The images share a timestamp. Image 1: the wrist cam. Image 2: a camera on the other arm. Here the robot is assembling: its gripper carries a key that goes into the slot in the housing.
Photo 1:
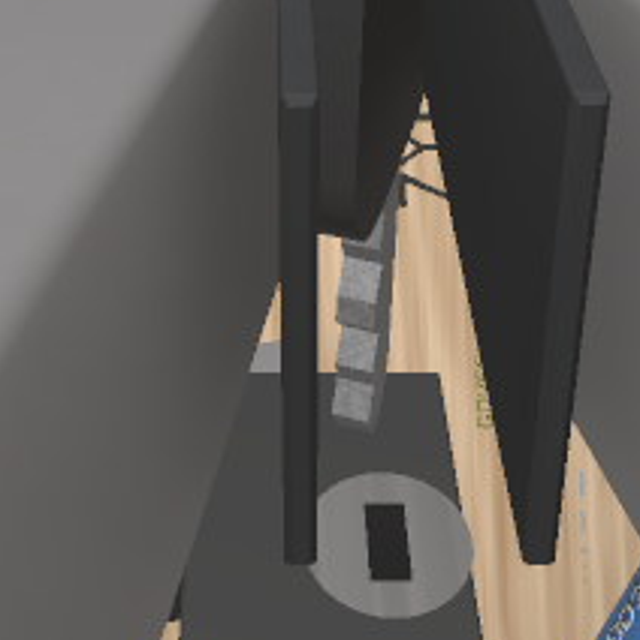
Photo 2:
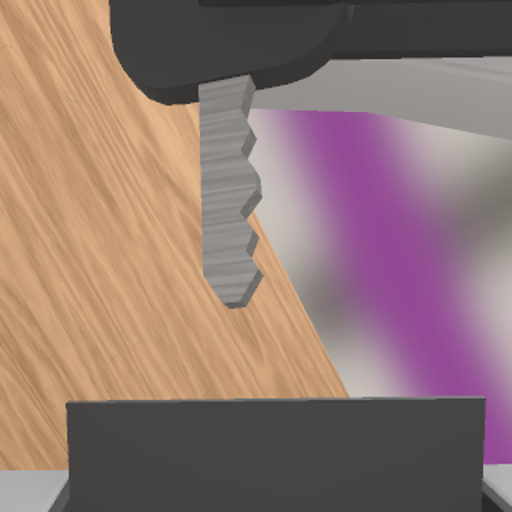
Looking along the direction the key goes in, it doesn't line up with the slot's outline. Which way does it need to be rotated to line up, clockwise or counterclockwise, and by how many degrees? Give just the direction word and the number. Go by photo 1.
counterclockwise 17
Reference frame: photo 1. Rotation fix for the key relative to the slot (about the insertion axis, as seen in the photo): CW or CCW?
CCW
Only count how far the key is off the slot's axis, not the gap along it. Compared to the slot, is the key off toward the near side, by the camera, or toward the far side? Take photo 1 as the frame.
Toward the far side, 0.7 mm.
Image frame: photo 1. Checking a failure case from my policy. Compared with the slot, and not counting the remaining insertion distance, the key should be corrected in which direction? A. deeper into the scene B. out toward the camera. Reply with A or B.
B
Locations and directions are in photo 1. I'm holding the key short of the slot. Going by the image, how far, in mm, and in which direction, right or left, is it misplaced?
2.3 mm, left
